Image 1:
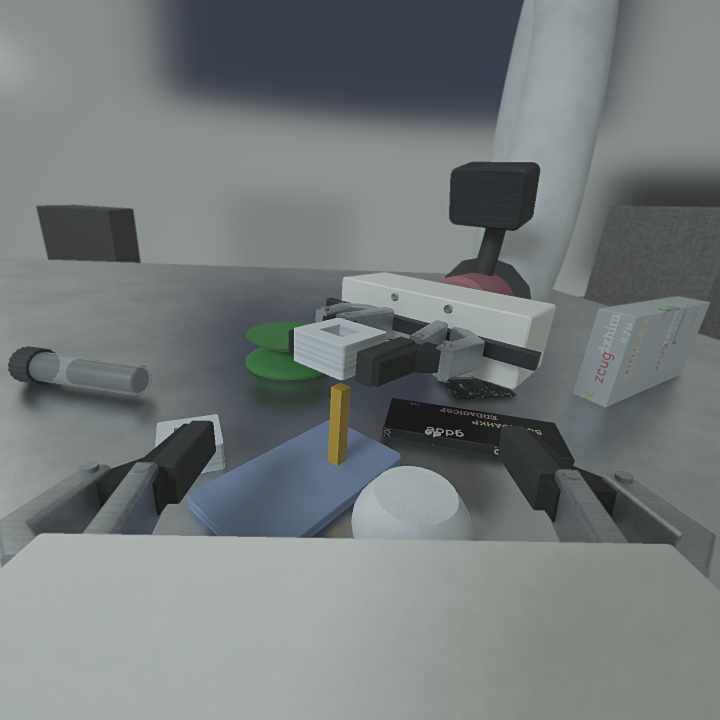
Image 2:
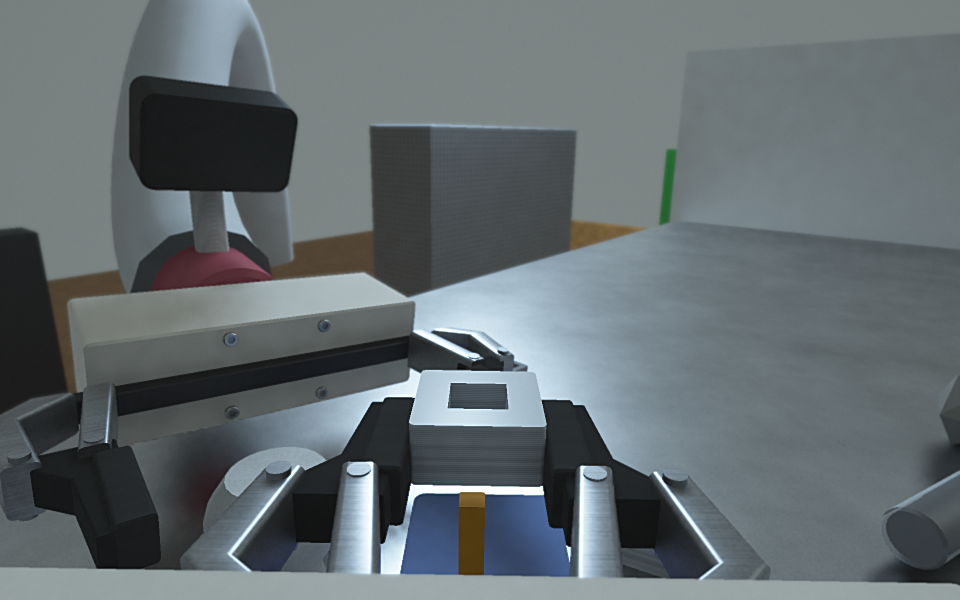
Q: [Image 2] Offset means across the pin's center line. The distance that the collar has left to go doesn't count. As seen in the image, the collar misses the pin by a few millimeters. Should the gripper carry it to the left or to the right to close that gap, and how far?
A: To the left, 1.1 mm

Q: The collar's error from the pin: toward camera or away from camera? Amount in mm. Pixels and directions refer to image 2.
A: Away from camera, 1.0 mm.

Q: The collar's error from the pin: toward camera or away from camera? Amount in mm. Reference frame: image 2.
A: Away from camera, 1.0 mm.
